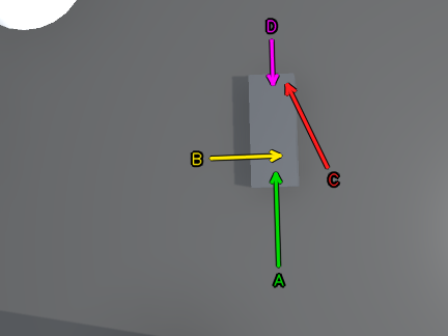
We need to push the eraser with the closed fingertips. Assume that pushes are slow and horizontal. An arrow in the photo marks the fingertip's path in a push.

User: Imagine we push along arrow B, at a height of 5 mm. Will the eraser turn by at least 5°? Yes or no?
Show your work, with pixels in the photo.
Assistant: The push goes from (211, 158) to (279, 155).
In the photo, it goes mostly right.
The center of mass is at (274, 131).
The push's line passes below the center of mass.
Pushing right, below the center of mass, turns it counterclockwise.
Answer: Yes
